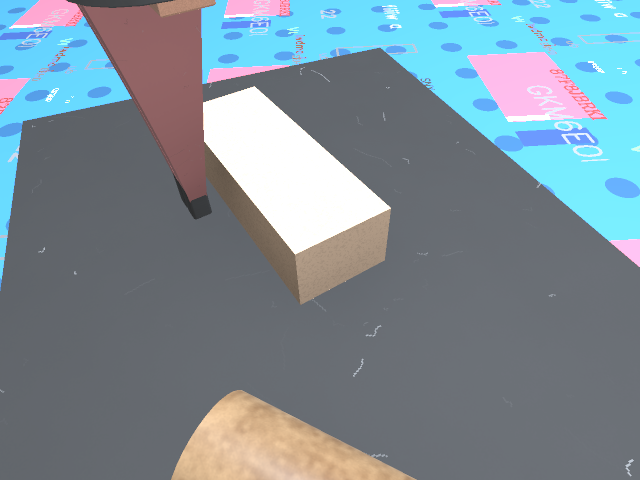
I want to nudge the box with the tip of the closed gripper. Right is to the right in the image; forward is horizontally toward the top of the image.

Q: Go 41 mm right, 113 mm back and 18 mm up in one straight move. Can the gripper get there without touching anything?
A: No.
